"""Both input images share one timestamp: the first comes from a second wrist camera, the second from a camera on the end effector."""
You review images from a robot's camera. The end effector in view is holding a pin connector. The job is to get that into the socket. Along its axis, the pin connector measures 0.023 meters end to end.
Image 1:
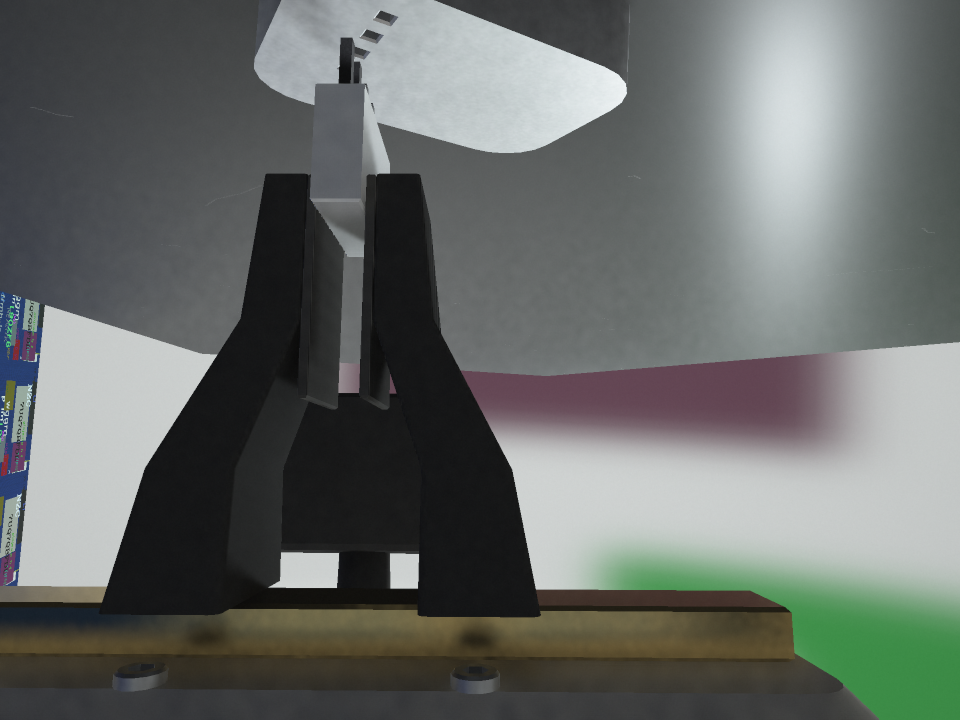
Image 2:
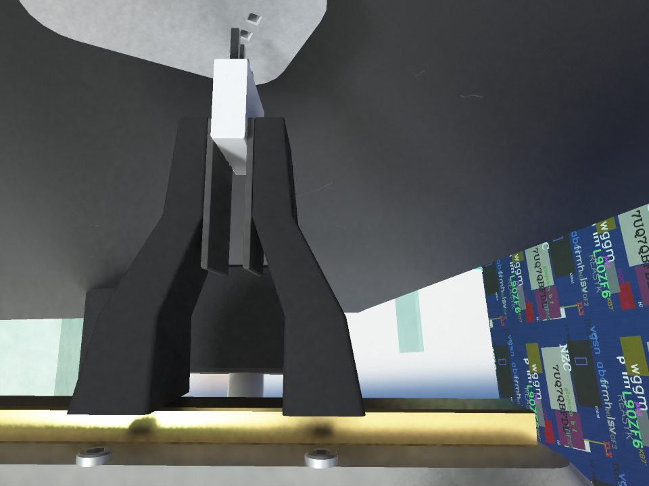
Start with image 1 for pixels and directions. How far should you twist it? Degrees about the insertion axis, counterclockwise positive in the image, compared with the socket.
-31

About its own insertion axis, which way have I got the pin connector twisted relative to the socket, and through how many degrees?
Counterclockwise, through 31 degrees.

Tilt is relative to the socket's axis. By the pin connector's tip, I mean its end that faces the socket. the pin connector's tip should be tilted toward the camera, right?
yes

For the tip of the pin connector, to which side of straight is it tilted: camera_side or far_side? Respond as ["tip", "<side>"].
["tip", "far_side"]

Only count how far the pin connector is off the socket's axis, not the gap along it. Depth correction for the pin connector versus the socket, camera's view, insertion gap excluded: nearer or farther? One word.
nearer

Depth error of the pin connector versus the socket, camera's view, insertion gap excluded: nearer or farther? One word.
farther

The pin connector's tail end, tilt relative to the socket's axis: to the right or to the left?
Right

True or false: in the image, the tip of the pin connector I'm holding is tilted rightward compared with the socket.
False

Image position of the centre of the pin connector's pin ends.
(359, 76)

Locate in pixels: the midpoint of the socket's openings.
(364, 44)

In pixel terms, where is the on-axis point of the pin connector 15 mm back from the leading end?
(355, 176)

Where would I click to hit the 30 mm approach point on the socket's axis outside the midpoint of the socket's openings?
(350, 257)

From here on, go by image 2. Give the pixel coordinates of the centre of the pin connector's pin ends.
(243, 53)

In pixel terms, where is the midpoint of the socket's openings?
(240, 42)

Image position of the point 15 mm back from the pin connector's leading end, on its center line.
(240, 120)

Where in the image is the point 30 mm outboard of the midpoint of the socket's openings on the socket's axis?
(240, 171)

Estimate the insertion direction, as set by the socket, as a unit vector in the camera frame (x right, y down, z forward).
[-0.04, -0.97, 0.26]

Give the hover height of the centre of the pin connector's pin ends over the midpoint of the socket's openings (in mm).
3.8

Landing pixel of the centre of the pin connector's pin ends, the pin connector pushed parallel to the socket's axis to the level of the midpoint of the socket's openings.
(243, 38)

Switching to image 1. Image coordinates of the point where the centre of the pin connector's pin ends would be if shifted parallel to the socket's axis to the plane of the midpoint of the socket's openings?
(360, 49)

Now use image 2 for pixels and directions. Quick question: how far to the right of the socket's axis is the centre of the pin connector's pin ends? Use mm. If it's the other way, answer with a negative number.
0.6

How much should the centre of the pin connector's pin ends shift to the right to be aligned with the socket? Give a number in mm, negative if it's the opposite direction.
-0.6
